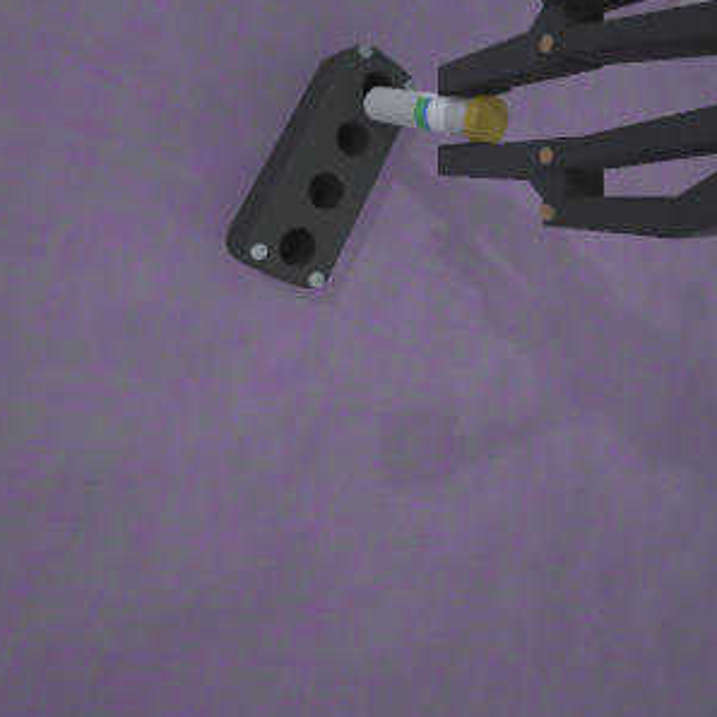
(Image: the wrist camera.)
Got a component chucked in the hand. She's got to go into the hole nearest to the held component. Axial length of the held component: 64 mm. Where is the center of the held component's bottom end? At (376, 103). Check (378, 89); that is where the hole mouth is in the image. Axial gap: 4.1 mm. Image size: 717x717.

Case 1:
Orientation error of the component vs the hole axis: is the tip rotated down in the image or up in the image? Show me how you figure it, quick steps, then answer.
Tip at (376, 103)
50 mm back along its center line: (463, 116)
If it were straight, that would be at (449, 86)
The difference has a component of 33.7 px down in the image
At about 2.88 px/mm, that's 33.7 / 2.88 = 11.7 mm
Its back end leans asin(11.7 / 50) = 14° that way, so its tip points up in the image
Final answer: up
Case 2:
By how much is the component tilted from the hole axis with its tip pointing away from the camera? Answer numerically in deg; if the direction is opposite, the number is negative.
-5
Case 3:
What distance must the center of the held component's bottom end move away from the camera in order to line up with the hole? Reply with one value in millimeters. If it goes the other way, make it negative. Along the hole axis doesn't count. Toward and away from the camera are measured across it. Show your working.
Tip at (376, 103), hole at (378, 89)
Gap along the axis ≈ 4.1 mm
Pushed straight in, it lands at (371, 104)
Its miss has a component of 10.4 px towards the camera
Scale that way ≈ 2.02 px/mm
Offset = 10.4 / 2.02 = 5.1 mm
Final answer: 5.1
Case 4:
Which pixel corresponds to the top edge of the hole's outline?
(373, 71)
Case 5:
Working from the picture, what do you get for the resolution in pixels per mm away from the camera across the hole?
2.0
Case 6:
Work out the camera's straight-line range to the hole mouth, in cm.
24.3 cm
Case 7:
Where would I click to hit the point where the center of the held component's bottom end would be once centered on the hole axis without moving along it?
(383, 87)
